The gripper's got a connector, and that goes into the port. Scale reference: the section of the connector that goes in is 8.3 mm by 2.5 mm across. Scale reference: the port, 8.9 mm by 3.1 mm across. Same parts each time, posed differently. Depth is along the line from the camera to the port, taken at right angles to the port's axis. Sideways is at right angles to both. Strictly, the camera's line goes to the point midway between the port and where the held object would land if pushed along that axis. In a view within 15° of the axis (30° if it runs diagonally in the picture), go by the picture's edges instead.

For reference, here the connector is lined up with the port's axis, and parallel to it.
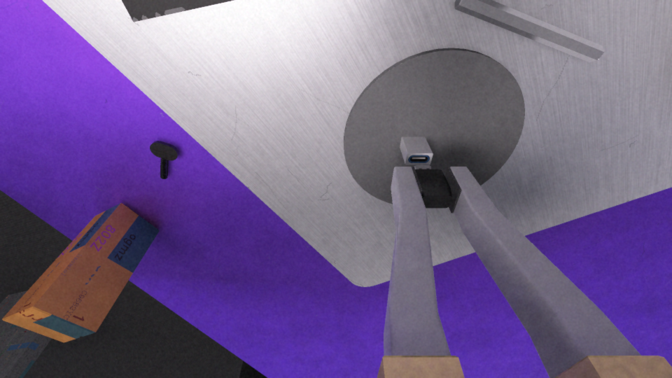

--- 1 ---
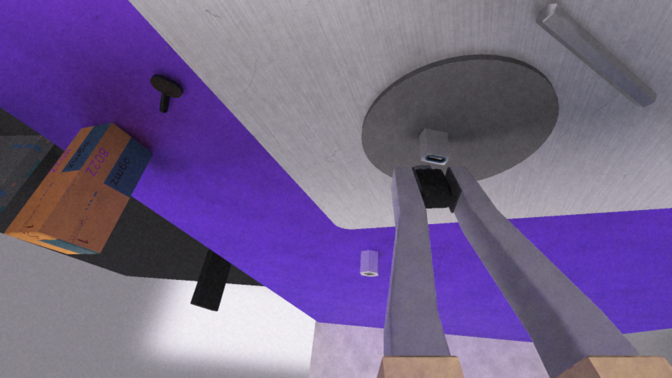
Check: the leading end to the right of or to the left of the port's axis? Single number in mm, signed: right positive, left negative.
-6.7
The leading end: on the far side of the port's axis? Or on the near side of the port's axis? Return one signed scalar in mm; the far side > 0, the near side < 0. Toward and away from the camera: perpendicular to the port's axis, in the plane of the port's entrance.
-4.9
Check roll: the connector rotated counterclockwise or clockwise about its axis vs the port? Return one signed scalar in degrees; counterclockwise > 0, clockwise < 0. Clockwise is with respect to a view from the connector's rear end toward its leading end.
14

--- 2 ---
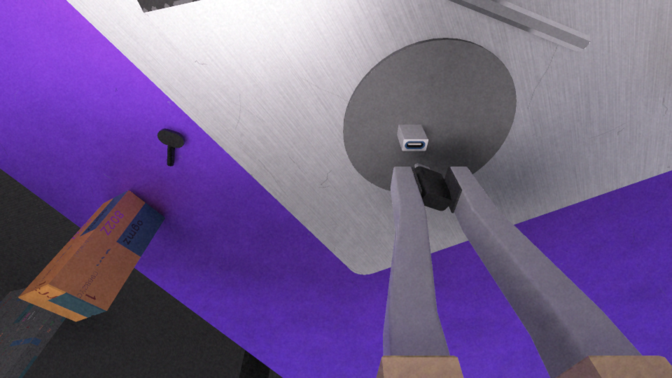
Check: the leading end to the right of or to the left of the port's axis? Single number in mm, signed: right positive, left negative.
-0.7
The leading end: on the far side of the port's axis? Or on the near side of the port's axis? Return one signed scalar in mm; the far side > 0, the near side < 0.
1.5
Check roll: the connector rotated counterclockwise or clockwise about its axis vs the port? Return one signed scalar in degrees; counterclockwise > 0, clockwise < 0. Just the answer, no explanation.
-23

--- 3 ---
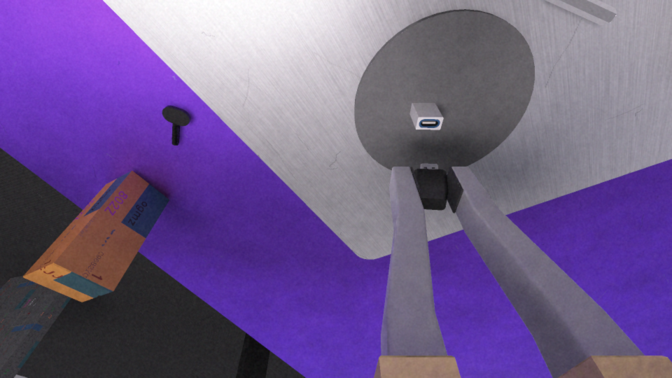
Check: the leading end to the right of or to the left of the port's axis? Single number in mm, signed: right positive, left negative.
-7.9
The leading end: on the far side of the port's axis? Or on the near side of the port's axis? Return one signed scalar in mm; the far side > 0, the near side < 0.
7.7
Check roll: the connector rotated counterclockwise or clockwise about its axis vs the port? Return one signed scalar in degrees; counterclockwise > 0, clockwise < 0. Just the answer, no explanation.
8
